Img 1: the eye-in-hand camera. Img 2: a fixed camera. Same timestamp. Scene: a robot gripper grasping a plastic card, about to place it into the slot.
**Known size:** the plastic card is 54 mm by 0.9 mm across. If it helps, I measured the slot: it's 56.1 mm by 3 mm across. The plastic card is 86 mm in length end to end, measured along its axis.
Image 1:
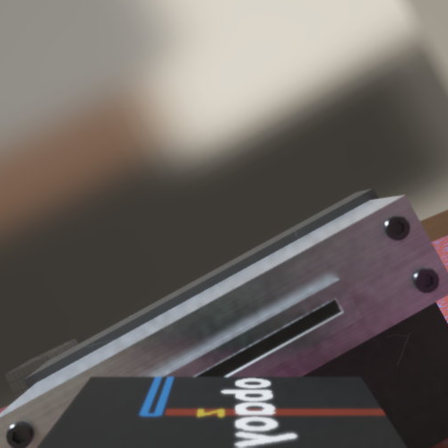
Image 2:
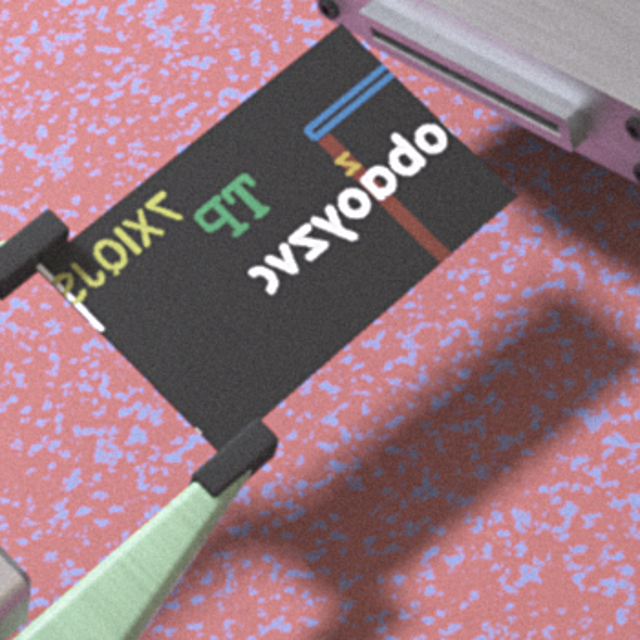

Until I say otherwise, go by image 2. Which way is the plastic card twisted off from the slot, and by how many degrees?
Clockwise, 29°
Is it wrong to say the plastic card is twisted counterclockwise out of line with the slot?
Yes
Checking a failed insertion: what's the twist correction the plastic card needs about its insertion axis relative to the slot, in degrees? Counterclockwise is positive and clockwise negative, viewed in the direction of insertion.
29°
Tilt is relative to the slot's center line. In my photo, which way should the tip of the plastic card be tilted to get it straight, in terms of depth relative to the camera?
Away from the camera
